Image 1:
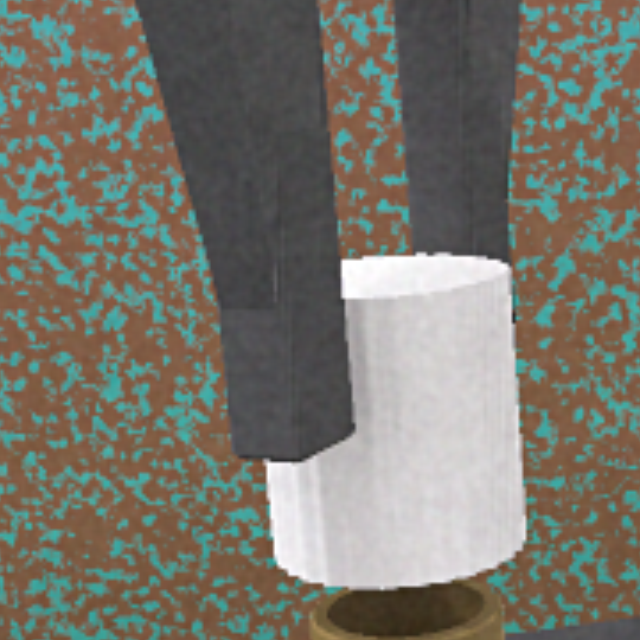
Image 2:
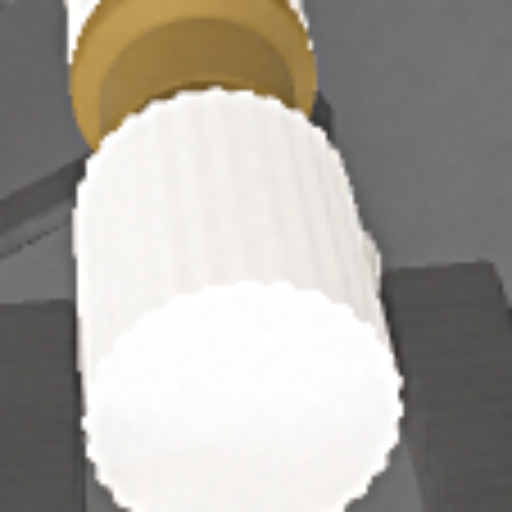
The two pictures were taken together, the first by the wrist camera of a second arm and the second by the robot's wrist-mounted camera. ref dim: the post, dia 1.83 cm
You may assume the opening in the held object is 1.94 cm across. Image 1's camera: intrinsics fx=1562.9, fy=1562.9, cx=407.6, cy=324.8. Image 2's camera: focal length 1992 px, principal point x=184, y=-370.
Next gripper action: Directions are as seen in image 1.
It's lined up and straight, so push it straight on.
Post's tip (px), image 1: x=405, y=606
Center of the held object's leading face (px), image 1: x=400, y=543
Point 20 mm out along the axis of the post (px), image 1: x=389, y=402
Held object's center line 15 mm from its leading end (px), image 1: x=388, y=388
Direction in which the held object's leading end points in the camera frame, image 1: [0.08, 0.98, 0.19]
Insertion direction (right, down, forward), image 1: [0.08, 0.98, 0.19]
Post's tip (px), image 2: x=206, y=167
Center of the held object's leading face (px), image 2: x=212, y=209
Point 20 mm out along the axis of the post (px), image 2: x=228, y=312
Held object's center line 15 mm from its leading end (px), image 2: x=229, y=323
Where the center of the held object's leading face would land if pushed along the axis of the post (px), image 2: x=206, y=167
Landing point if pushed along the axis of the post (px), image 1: x=405, y=606
